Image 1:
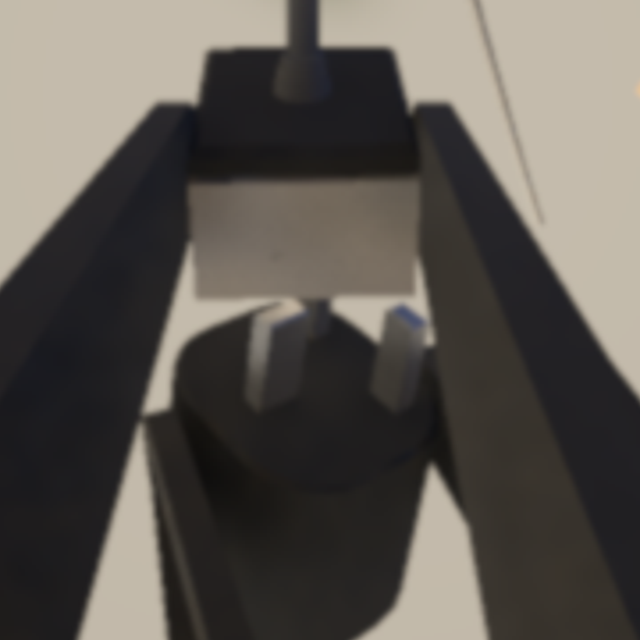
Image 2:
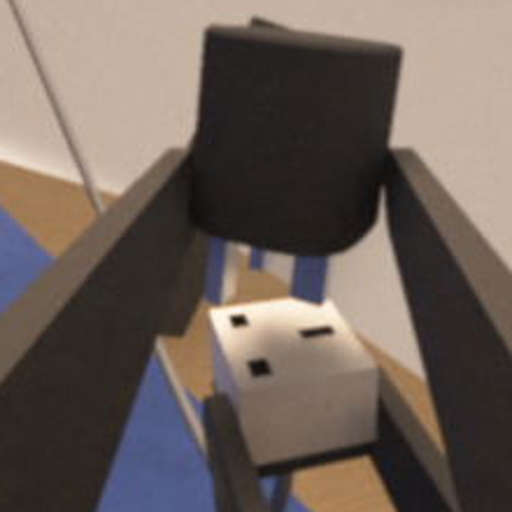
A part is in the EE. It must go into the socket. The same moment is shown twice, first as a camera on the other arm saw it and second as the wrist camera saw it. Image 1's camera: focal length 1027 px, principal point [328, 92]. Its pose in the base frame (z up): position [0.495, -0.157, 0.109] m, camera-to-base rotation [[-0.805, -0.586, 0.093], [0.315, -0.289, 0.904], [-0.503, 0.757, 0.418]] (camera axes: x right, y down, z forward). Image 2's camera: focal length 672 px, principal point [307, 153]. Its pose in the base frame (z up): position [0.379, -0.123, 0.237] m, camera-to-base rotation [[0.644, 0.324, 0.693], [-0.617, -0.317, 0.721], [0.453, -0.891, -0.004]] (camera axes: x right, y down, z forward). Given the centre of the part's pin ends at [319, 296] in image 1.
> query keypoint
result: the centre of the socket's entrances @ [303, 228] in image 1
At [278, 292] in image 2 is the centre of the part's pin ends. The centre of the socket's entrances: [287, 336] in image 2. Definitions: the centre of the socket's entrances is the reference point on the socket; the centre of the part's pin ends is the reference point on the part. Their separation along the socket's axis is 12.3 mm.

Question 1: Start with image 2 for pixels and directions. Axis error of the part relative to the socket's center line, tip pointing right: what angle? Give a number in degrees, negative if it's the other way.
-7
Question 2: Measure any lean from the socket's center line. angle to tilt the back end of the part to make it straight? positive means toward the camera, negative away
+2°
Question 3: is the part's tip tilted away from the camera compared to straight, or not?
no
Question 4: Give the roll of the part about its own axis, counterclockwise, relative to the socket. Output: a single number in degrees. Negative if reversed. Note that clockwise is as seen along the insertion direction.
-38
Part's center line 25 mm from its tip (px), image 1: [301, 415]
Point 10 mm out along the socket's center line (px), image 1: [303, 280]
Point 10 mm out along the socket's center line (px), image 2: [287, 298]
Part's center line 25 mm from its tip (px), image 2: [290, 189]
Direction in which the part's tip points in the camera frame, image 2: [-0.12, 0.97, 0.21]
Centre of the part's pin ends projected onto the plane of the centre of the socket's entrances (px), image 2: [278, 340]
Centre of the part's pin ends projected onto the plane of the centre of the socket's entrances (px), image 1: [319, 232]
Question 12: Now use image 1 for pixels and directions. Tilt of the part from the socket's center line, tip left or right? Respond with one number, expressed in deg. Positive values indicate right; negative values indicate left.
7
